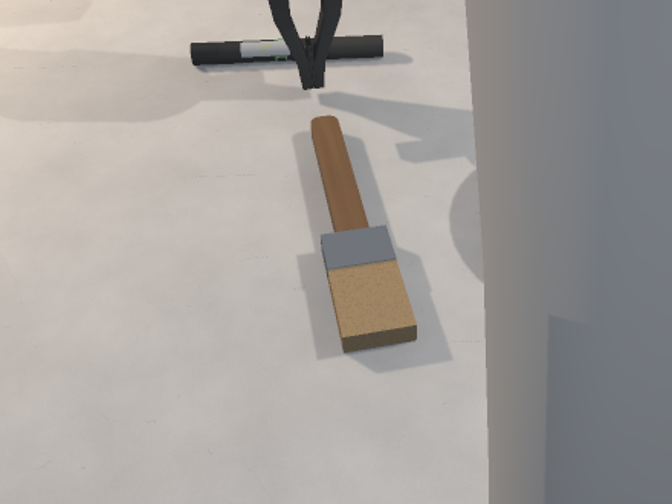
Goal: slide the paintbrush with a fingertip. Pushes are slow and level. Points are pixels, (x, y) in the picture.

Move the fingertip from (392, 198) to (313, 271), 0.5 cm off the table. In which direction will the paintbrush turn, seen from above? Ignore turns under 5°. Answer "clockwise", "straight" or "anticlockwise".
straight
